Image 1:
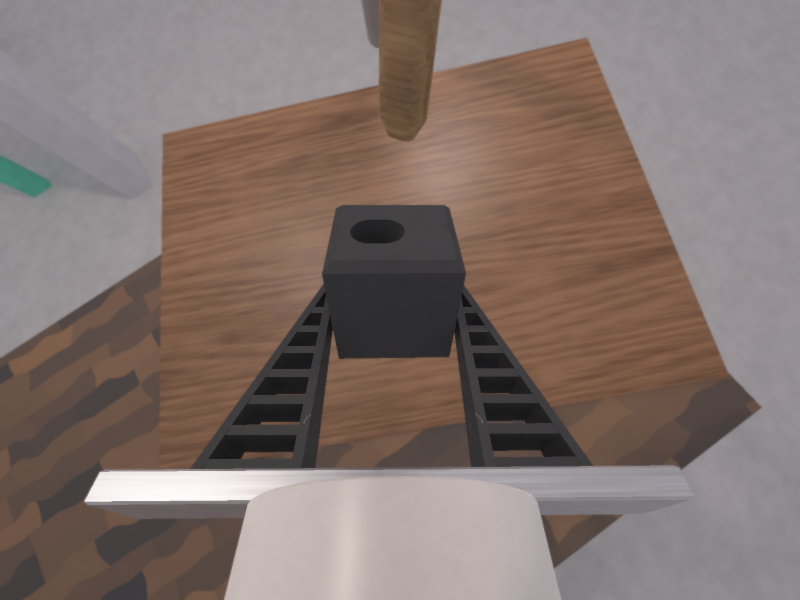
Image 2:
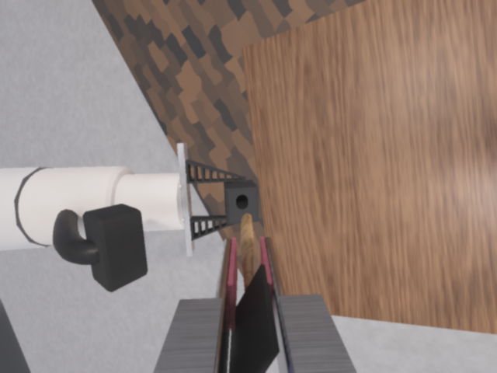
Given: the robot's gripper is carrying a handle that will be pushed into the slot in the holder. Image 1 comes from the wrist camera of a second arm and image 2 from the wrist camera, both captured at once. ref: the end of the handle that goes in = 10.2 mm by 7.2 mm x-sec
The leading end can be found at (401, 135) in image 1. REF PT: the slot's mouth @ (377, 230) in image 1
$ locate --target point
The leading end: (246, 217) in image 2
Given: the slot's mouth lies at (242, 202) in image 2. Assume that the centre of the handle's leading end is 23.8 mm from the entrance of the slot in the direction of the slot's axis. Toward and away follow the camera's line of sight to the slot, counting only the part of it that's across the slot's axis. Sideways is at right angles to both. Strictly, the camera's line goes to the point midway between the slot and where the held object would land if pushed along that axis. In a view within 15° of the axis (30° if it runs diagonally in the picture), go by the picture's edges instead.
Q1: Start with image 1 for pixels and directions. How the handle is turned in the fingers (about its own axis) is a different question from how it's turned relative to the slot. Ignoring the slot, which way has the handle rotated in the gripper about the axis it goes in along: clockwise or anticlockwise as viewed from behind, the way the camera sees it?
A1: clockwise
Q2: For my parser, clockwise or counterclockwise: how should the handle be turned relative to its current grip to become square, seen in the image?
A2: counterclockwise
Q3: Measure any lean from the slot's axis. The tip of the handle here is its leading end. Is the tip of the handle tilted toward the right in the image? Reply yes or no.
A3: no
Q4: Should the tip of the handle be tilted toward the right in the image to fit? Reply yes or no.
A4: yes
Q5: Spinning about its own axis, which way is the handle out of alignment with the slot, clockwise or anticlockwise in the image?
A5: It's out clockwise.
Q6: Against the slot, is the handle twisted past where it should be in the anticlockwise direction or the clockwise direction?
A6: clockwise
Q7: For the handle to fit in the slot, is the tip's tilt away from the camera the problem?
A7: Yes
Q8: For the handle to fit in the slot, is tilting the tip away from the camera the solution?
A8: No
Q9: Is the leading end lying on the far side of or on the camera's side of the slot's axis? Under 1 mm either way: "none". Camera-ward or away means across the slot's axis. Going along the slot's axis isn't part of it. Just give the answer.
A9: none
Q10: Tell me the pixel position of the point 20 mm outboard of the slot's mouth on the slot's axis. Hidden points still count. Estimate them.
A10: (374, 153)
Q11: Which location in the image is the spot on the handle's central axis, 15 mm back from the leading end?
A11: (406, 50)
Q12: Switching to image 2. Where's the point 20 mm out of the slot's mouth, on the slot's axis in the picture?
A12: (245, 208)
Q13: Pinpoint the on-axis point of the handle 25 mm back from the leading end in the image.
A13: (246, 231)
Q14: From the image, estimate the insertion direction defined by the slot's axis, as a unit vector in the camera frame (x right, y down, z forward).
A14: [-0.16, -0.22, 0.96]
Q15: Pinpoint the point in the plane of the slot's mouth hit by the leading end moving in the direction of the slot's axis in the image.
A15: (242, 208)
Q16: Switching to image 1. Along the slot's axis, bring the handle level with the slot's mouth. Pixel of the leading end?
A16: (399, 230)
